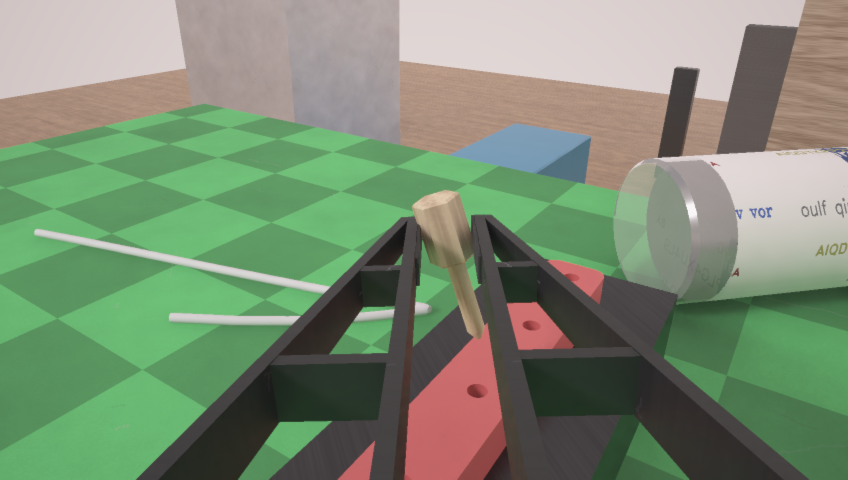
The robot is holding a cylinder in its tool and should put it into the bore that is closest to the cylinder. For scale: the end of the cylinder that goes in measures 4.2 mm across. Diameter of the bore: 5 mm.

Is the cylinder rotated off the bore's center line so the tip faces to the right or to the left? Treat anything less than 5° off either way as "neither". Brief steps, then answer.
Tip at (478, 337)
30 mm back along its center line: (441, 220)
If it were straight, that would be at (485, 220)
The difference has a component of 44.6 px to the left
At about 4.67 px/mm, that's 44.6 / 4.67 = 9.6 mm
Its top leans asin(9.6 / 30) = 19° that way, so its tip points to the right
Final answer: Right
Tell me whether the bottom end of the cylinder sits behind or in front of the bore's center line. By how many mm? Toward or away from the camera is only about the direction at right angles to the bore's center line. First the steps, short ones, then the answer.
Tip at (478, 337), bore at (477, 390)
Gap along the axis ≈ 11.4 mm
Pushed straight in, it lands at (476, 376)
Its miss has a component of 13.7 px away from the viewer
Scale that way ≈ 2.73 px/mm
Offset = 13.7 / 2.73 = 5.0 mm
Final answer: Behind, 5.0 mm
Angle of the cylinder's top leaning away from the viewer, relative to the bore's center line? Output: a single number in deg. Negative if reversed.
+5
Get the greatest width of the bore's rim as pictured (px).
21 px
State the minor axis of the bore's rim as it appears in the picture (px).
14 px
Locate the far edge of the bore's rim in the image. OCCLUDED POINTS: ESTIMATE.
(477, 383)
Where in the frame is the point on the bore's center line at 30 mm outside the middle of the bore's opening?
(484, 279)
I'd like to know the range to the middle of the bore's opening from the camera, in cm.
14.4 cm
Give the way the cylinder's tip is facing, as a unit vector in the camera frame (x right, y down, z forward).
[0.30, 0.90, 0.31]
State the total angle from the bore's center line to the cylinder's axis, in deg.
19°
